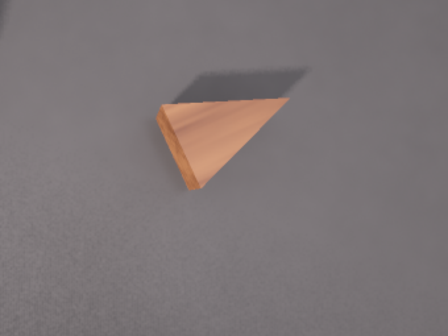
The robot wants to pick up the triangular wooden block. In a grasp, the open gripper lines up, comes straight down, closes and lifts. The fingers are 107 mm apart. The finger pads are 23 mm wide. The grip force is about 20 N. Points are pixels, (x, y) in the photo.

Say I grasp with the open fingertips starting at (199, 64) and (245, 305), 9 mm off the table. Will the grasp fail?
No.
